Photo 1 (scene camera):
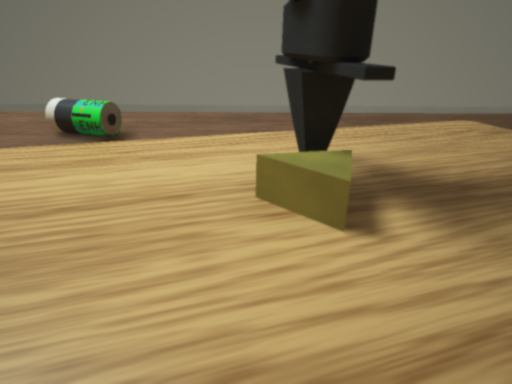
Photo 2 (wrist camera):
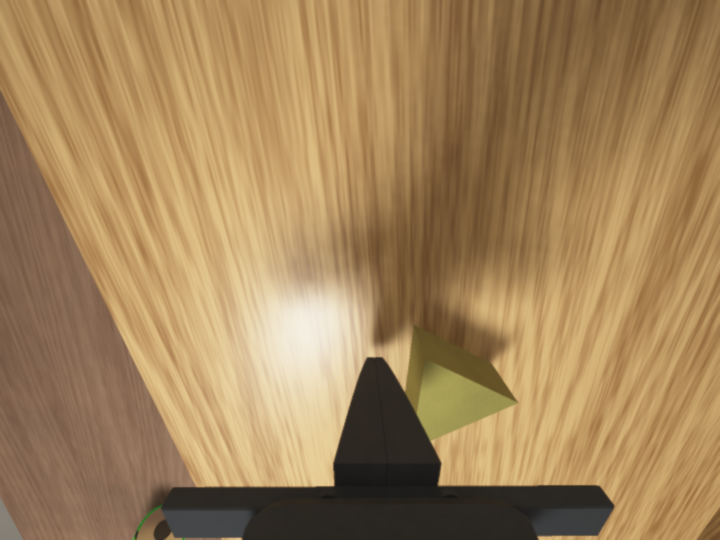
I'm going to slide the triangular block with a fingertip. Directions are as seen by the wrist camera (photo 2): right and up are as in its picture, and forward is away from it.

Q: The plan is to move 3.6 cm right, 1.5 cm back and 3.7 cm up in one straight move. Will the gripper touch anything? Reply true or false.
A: true

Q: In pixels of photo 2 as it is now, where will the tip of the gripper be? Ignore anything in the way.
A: [450, 296]

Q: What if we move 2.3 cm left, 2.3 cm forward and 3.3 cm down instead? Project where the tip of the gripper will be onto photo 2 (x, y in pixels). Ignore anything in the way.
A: [336, 401]

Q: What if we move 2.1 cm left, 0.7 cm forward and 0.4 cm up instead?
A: [336, 351]

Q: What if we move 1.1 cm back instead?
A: [375, 370]
